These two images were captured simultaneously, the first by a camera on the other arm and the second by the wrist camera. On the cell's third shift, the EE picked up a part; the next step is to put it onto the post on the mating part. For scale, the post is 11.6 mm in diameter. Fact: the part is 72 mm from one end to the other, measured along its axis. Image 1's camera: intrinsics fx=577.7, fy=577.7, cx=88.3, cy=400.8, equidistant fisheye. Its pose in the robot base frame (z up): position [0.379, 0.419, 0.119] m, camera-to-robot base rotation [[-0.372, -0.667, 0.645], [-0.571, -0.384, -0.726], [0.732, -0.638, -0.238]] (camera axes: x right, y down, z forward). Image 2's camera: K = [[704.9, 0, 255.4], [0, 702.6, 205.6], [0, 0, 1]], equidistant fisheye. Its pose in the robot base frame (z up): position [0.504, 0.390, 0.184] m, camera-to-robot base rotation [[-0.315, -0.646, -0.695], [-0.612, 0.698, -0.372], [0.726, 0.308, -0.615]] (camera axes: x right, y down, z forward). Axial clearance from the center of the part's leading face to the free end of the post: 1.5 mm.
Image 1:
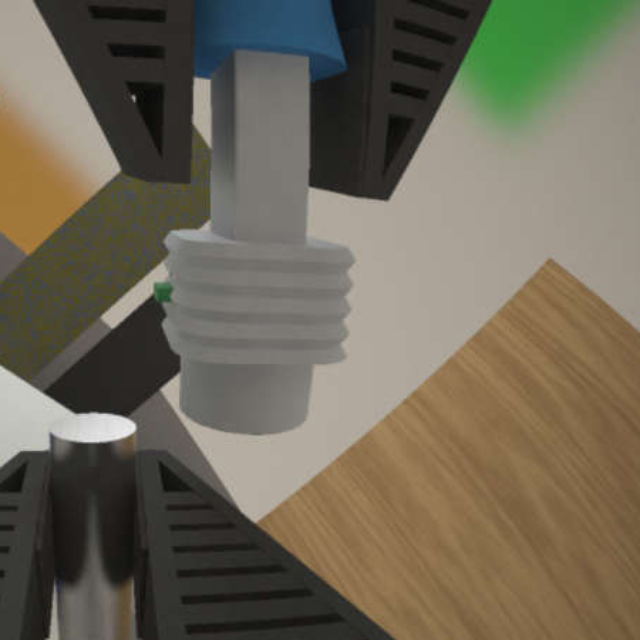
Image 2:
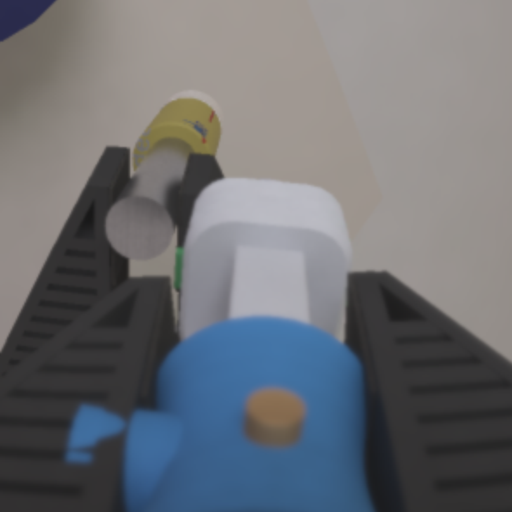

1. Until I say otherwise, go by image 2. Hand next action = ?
Tilt the part's tail end 4° toward the viewer, pivoting on its leading end. Move the part 20.3 mm to the left and 5.7 mm away from the viewer. Then push it straight on.

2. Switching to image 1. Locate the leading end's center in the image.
(243, 409)

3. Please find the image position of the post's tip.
(92, 426)

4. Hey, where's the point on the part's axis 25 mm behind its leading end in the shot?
(254, 226)

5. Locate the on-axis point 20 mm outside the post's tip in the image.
(90, 275)

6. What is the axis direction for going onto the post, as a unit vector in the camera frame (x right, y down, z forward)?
[0.01, 0.96, 0.29]

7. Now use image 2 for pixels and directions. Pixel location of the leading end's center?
(264, 230)

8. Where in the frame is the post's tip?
(139, 228)

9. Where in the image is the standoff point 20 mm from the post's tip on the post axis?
(115, 277)

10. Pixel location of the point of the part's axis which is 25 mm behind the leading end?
(263, 308)

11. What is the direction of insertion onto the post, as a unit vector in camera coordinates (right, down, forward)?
[0.01, -0.32, 0.95]

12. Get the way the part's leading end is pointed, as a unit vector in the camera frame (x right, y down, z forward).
[0.02, -0.38, 0.92]

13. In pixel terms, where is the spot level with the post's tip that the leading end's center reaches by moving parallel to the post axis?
(264, 227)

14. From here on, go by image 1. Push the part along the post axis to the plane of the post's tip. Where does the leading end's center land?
(242, 420)

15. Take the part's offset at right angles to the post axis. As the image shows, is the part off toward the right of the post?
Yes

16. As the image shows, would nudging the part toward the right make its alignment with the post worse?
Yes
